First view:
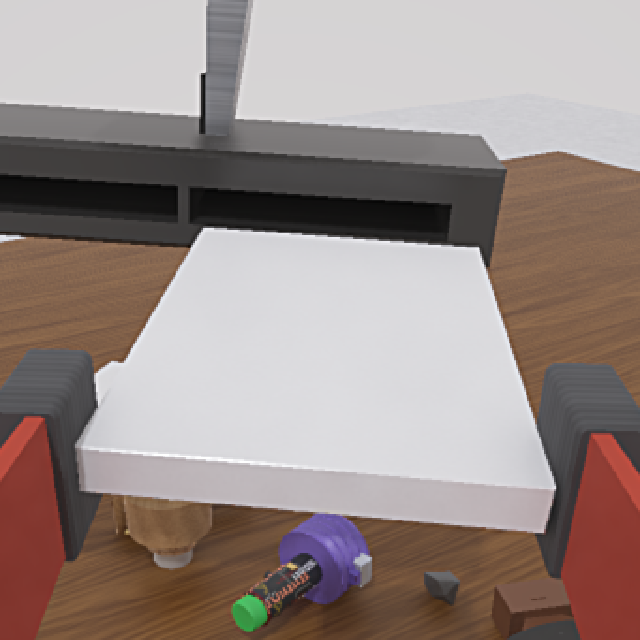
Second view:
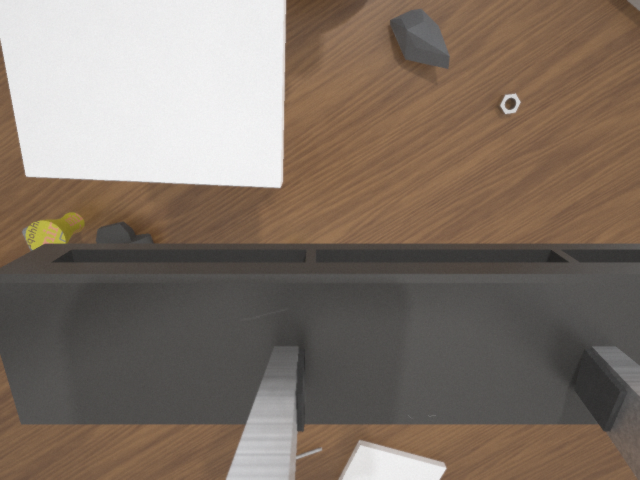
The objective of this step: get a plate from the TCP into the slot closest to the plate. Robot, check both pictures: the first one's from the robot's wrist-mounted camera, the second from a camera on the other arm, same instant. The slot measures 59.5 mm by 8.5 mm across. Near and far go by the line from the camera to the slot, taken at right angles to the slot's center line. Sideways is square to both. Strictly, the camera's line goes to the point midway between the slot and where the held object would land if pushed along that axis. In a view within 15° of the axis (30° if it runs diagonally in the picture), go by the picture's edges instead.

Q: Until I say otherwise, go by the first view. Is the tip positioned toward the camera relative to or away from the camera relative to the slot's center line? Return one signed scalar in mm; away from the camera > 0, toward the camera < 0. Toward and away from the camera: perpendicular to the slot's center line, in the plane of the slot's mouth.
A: 3.1
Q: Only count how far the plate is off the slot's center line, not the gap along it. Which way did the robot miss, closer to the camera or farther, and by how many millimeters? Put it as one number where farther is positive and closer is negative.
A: +3.1 mm
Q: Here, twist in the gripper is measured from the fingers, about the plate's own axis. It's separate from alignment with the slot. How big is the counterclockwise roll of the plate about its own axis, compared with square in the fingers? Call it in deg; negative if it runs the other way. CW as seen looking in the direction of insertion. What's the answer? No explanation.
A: -2
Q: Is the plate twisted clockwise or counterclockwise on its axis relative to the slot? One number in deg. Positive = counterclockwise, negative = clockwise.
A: 0
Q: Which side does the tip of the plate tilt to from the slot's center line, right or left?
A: Right
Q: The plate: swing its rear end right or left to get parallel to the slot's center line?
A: Right
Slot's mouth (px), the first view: (318, 214)
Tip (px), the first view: (339, 252)
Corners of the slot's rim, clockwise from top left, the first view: (188, 186), (452, 204), (446, 241), (188, 224)
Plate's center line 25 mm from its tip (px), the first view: (333, 294)
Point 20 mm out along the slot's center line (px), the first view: (317, 241)
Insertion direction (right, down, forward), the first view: [0.04, -0.51, 0.86]
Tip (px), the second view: (159, 179)
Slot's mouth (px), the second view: (183, 255)
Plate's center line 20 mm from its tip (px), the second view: (152, 89)
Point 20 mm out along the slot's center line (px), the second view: (174, 174)
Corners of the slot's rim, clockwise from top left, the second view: (51, 262), (71, 249), (306, 249), (305, 262)
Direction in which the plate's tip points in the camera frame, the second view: [-0.05, 0.94, 0.33]
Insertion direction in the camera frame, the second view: [0.00, 0.94, 0.33]
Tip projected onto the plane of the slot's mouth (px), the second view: (168, 251)
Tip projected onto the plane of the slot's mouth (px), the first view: (338, 227)
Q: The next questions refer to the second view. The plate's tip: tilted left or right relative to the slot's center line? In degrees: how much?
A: 3° left
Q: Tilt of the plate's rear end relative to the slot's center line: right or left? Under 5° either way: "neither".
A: neither
